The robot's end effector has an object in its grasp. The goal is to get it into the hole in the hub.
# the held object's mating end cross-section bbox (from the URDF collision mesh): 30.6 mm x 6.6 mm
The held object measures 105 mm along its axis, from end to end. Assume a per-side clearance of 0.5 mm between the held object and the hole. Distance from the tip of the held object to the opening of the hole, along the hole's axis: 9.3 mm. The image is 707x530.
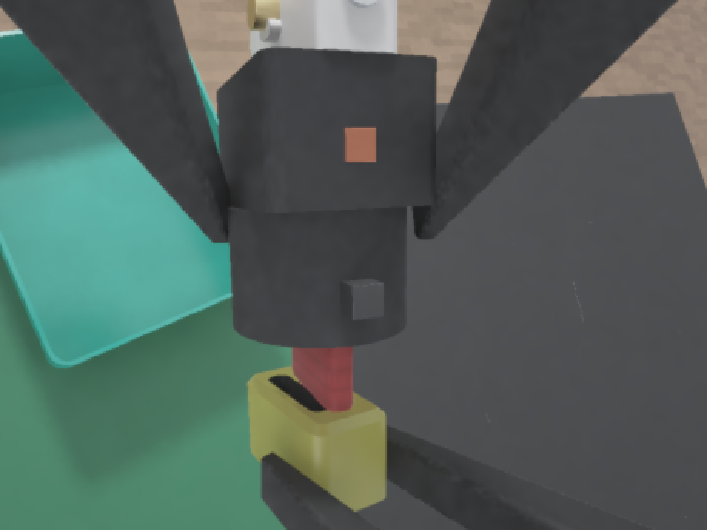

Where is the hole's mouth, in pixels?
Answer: (298, 391)
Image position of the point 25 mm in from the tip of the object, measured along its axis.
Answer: (318, 295)
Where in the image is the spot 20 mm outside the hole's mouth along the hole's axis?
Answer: (296, 328)
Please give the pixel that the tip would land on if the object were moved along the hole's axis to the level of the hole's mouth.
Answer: (321, 422)
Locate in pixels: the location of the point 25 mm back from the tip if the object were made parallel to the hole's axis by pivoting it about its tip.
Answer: (317, 296)
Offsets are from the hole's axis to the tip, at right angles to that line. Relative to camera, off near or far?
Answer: Near
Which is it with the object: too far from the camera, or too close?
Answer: Too close to the camera, 21.0 mm.
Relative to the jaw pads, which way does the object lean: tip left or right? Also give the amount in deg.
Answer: 0 degrees
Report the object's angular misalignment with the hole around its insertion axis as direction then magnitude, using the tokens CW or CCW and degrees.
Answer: CW 10
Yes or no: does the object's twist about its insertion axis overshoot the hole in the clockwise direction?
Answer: Yes
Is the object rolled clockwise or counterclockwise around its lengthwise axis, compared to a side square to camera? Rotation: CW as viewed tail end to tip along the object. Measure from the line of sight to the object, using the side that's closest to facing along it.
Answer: counterclockwise
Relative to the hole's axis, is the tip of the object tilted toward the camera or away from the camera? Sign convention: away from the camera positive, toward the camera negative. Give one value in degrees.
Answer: 0
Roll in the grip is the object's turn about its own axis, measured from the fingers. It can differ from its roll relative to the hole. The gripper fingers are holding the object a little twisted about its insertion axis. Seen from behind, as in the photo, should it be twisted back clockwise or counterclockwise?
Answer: Clockwise
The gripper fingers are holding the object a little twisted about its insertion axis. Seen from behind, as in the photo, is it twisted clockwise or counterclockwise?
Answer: Counterclockwise
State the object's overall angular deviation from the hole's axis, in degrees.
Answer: 0 degrees
